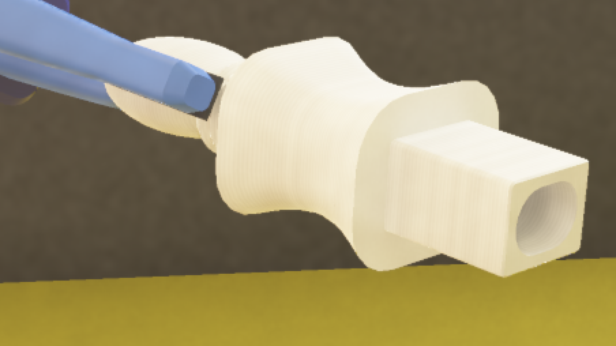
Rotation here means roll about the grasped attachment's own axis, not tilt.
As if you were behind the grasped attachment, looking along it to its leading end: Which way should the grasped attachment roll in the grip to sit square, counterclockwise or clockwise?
Counterclockwise

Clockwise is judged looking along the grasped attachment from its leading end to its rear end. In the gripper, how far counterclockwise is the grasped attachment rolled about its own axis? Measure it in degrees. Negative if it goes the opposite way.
+27

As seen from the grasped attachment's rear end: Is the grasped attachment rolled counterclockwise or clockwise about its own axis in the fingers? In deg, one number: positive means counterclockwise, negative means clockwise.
-27

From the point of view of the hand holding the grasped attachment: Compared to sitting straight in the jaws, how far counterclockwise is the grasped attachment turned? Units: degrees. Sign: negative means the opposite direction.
-27
